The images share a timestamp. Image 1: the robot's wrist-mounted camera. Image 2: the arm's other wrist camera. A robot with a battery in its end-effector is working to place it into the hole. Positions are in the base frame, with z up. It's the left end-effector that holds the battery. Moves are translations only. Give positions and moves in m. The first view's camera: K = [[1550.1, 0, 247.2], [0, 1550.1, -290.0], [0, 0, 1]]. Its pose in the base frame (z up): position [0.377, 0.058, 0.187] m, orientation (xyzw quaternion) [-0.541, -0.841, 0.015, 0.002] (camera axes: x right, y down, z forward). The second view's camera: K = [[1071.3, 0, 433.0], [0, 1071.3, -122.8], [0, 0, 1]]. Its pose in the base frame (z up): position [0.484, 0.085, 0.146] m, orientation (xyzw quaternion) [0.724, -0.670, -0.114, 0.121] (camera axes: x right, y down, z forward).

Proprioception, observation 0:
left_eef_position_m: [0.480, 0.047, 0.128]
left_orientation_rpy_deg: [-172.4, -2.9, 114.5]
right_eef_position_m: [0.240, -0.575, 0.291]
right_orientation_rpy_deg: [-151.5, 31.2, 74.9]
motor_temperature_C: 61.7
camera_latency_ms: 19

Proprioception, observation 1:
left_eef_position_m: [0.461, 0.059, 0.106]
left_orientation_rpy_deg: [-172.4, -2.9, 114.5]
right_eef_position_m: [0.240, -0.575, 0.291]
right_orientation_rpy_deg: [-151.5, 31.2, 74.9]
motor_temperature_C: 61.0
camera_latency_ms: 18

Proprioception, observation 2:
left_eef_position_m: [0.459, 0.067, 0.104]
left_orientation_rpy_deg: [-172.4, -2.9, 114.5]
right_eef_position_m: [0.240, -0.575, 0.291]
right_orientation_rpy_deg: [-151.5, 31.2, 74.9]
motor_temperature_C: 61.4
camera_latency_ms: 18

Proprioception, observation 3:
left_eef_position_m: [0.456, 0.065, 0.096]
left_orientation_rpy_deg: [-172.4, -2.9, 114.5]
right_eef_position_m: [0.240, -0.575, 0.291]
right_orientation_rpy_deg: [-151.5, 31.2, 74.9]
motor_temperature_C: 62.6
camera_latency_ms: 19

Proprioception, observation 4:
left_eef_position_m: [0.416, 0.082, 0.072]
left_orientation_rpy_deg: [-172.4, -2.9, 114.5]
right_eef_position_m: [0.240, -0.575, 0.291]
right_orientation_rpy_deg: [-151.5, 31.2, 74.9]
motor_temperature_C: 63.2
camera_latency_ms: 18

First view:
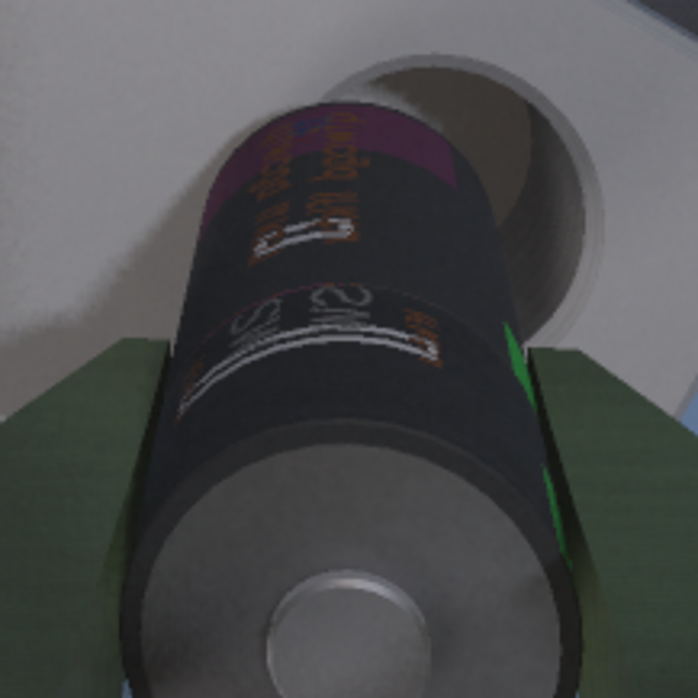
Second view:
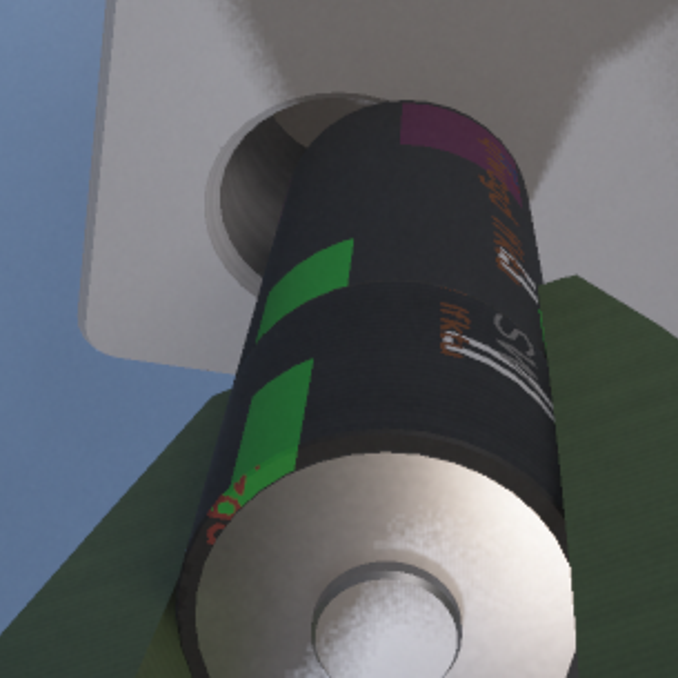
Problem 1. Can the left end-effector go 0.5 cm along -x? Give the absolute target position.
[0.411, 0.082, 0.072]
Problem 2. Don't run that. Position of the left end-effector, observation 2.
[0.459, 0.067, 0.104]
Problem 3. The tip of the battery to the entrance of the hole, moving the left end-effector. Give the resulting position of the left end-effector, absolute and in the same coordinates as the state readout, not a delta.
[0.412, 0.089, 0.068]
